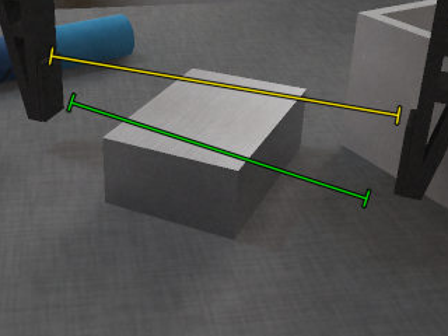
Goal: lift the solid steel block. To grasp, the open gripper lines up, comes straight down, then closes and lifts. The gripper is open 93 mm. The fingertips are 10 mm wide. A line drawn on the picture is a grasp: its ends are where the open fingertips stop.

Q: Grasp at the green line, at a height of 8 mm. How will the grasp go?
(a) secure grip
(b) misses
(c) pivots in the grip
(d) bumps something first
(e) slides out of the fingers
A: a
